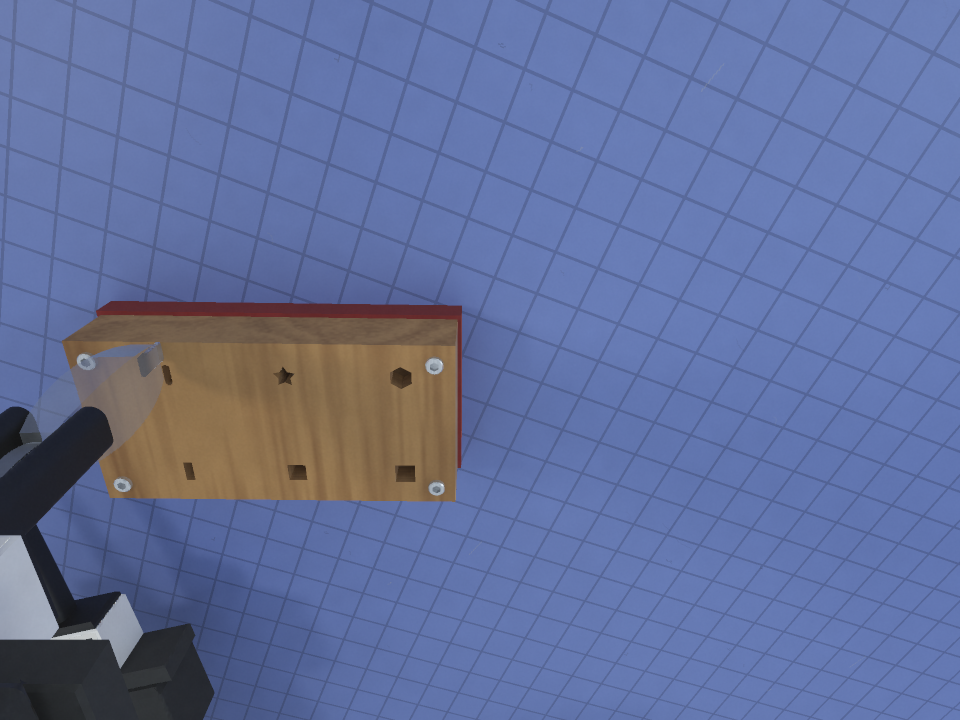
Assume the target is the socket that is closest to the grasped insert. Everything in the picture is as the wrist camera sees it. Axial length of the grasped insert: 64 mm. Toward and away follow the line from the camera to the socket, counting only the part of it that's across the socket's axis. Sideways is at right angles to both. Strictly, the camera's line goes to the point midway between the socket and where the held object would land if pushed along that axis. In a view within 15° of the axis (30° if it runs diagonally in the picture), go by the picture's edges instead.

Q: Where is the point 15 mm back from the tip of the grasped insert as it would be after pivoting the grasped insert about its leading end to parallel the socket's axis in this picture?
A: (130, 377)
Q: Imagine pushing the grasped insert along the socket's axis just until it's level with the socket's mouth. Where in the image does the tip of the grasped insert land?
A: (160, 350)
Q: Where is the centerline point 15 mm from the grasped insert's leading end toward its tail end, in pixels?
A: (133, 375)
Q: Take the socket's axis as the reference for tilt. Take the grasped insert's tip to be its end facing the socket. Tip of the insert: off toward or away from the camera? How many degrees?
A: Away, 3.6°
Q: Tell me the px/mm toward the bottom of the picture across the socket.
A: 4.0
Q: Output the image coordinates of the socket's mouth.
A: (167, 375)
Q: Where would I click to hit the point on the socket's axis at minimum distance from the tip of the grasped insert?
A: (166, 375)
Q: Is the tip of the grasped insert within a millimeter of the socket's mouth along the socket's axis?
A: Yes
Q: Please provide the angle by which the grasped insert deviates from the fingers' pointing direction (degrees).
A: 3.5
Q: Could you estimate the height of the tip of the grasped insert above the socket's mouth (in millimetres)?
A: 0
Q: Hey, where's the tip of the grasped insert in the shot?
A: (159, 350)
